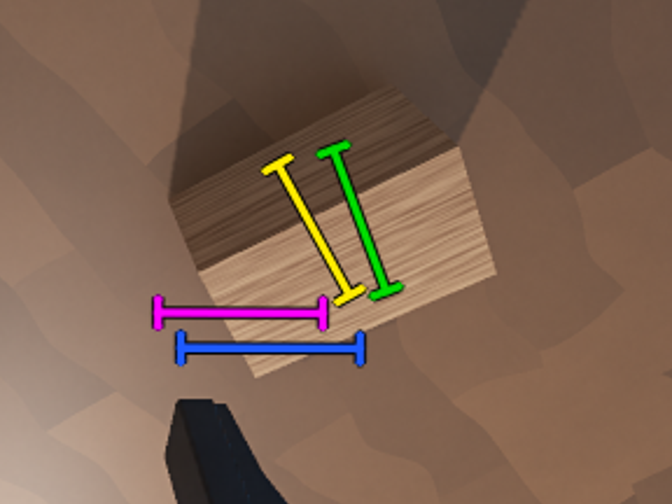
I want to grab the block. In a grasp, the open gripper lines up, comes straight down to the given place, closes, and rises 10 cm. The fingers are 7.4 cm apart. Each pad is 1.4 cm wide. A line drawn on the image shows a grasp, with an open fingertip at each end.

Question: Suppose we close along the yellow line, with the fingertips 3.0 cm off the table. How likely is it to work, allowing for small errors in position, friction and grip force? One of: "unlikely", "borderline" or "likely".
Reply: likely
